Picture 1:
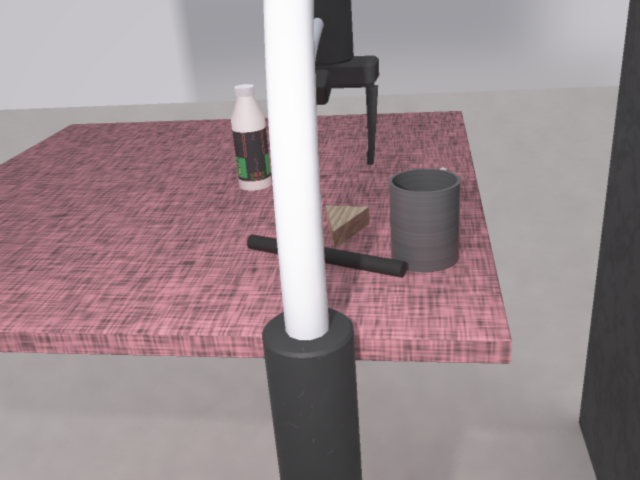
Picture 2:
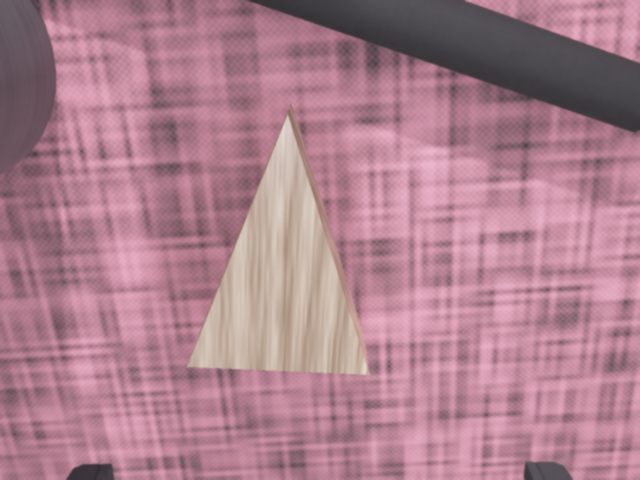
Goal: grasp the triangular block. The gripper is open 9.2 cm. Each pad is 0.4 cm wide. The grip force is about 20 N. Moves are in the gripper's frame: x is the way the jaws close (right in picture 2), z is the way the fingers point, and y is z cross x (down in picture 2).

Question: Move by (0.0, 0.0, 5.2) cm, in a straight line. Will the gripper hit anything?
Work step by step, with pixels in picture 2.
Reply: Path of the gripper's tip: (318, 469) to (318, 348)
Height above the table: 9.1 cm to 3.9 cm
Nothing is in the way.
Answer: No.

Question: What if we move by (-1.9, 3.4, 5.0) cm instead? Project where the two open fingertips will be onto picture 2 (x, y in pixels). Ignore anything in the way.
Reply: (114, 444) and (401, 443)

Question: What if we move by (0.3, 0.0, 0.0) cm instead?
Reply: (125, 469) and (535, 467)

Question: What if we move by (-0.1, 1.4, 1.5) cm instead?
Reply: (134, 472) and (495, 470)

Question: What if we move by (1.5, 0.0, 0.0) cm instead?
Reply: (182, 469) and (592, 467)

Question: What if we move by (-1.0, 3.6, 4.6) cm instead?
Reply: (141, 458) and (433, 457)

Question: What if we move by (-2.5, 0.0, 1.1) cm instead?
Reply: (22, 440) and (405, 438)
